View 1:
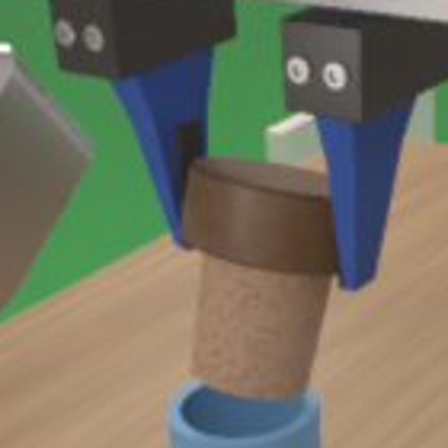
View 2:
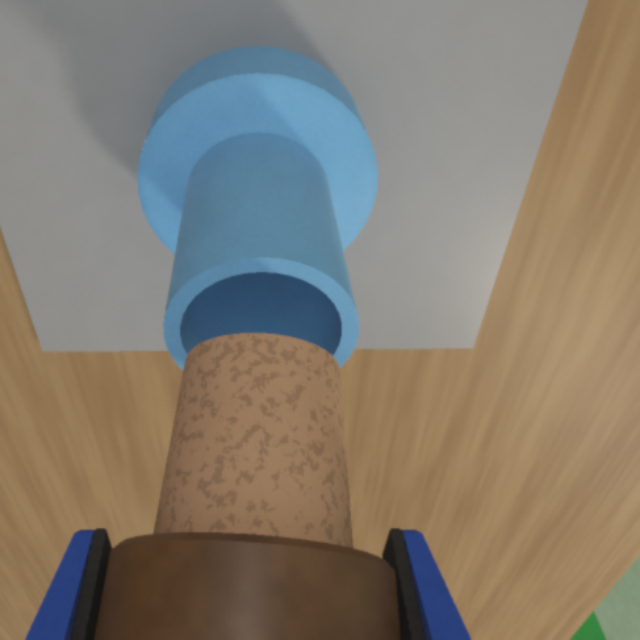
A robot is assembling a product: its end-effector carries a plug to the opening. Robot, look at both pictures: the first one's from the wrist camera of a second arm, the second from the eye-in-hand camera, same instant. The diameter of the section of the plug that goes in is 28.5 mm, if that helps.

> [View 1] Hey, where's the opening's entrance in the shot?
(242, 405)
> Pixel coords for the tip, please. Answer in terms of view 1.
(249, 379)
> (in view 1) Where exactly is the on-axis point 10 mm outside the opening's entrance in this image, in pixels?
(239, 366)
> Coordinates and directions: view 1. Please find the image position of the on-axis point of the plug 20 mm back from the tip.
(263, 293)
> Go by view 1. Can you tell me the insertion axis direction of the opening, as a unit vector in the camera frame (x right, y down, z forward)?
[0.04, 0.84, 0.54]
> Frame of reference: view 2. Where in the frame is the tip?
(261, 369)
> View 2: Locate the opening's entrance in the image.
(261, 334)
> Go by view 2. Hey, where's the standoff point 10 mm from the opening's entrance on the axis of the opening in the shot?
(262, 378)
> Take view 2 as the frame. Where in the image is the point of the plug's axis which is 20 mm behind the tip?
(255, 490)
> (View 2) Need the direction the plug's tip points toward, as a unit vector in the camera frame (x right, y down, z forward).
[0.06, -0.81, 0.58]
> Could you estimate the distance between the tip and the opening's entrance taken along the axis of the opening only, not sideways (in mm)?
5.3
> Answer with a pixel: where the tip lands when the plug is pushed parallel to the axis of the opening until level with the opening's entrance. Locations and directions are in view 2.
(261, 347)
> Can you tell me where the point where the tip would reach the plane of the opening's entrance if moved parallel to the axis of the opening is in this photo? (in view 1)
(251, 399)
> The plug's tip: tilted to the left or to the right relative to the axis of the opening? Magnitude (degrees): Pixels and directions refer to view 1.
14 deg left
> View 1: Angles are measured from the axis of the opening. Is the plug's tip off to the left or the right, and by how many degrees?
The left, 14°
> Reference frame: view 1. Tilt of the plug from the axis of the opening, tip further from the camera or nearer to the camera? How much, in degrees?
11 deg nearer
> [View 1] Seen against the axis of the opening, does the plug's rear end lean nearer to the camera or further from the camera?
further
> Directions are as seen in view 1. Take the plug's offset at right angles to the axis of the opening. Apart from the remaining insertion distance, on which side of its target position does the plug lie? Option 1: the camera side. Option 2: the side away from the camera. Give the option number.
2
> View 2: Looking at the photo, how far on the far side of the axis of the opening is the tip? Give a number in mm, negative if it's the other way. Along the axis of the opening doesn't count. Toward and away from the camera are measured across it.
3.2
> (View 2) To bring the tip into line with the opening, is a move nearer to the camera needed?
yes
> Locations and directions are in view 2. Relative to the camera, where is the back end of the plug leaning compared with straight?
Away from the camera
